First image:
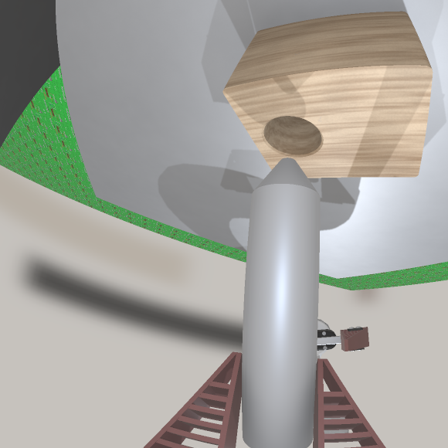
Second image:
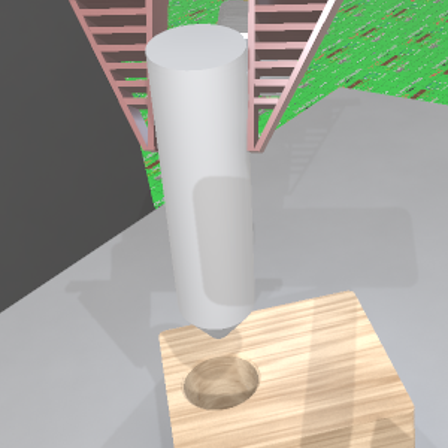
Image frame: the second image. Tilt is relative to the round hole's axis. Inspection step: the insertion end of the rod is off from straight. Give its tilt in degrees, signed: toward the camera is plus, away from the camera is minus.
-8°
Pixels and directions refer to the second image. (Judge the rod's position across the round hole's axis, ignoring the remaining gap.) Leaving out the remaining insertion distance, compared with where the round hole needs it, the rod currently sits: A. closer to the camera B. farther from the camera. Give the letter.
B
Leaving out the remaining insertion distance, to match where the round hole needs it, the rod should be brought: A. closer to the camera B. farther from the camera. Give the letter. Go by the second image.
A
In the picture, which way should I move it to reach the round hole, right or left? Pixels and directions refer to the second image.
left
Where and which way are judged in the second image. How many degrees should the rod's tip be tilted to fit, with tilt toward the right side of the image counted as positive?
4°
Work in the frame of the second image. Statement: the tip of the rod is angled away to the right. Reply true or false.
false
